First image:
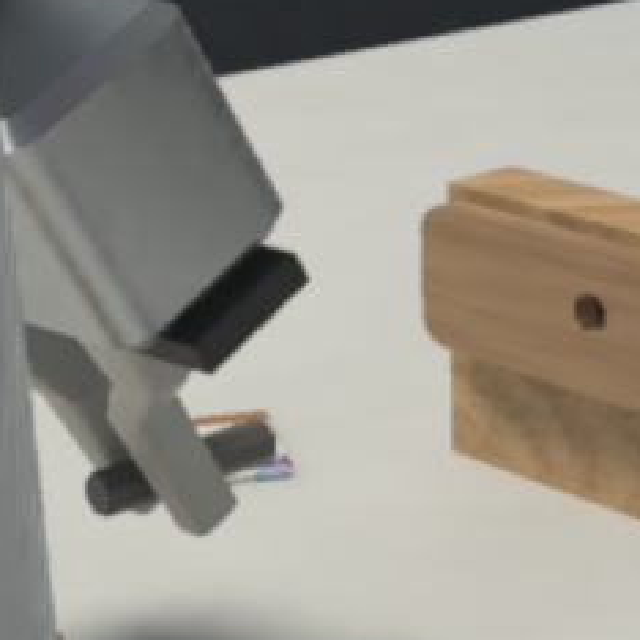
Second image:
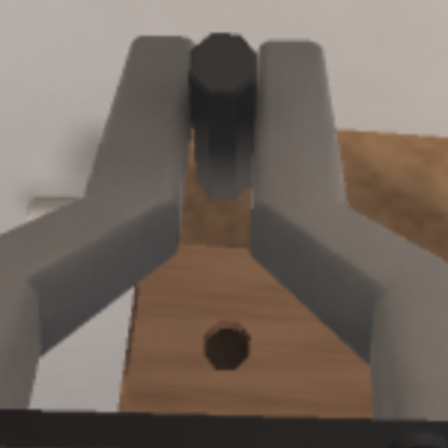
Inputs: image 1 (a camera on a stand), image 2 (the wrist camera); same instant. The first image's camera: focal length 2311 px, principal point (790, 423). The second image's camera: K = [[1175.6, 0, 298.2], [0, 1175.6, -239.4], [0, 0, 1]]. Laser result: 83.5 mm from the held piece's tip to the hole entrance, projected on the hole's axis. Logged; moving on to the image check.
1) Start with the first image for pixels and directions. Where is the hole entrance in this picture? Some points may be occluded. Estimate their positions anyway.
(590, 314)

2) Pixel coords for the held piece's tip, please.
(264, 439)

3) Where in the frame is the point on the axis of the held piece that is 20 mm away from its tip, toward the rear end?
(171, 470)

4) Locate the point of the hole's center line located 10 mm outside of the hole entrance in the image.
(555, 325)

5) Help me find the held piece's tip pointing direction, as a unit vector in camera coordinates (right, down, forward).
[0.62, -0.26, 0.74]

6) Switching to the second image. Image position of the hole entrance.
(226, 345)

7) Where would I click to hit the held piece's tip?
(225, 172)

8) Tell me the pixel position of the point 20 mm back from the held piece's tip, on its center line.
(224, 114)

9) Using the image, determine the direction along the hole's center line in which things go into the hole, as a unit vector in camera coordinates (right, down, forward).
[-0.04, 0.62, 0.78]

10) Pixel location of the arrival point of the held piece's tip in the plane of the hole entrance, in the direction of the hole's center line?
(228, 325)

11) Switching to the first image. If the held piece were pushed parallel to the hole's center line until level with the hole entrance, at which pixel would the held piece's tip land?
(590, 330)

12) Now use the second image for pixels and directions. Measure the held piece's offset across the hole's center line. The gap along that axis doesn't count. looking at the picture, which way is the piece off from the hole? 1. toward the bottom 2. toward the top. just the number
2

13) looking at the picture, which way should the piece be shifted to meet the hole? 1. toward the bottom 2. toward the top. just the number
1

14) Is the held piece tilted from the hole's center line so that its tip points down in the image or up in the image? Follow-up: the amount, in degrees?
0°
